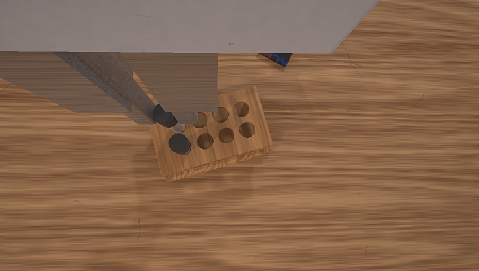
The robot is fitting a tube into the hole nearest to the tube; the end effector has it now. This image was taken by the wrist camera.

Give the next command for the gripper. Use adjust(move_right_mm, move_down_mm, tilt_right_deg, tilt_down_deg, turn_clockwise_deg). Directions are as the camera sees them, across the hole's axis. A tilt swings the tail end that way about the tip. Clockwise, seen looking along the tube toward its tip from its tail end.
adjust(-0.9, -0.7, 2, -1, 0)
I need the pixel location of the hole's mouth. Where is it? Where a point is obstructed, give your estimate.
(177, 125)
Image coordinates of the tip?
(178, 126)
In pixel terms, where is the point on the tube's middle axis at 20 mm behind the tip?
(172, 120)
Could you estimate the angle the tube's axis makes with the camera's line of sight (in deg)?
13.6 deg
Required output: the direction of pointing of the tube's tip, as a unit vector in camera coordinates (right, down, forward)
[-0.04, 0.12, 0.99]
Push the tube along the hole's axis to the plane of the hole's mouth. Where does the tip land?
(179, 126)
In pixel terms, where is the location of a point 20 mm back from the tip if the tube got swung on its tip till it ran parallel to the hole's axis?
(173, 120)
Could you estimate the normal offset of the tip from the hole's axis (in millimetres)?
1 mm
